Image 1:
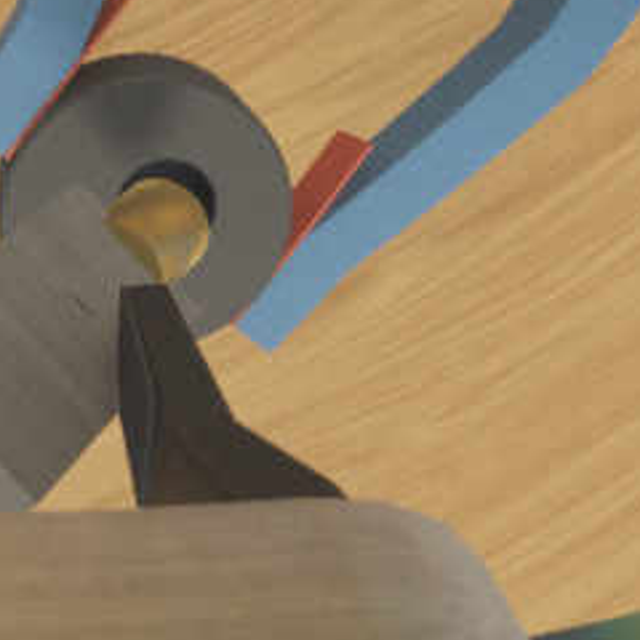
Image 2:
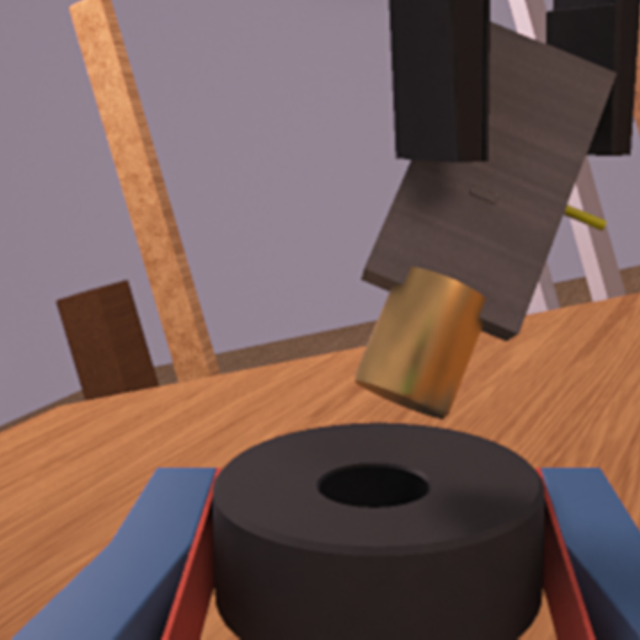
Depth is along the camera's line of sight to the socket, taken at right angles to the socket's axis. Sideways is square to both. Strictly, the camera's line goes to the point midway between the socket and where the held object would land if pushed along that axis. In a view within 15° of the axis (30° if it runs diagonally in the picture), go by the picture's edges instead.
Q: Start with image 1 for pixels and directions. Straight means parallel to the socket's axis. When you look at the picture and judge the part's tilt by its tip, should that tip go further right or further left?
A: The tip should go further left.

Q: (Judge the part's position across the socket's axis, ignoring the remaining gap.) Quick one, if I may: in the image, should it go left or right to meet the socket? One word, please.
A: right

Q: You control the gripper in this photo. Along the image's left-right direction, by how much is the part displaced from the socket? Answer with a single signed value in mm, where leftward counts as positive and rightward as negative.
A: +1.2 mm

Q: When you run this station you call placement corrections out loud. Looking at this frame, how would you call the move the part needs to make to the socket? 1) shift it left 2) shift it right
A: 2

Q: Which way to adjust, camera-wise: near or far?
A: Far.
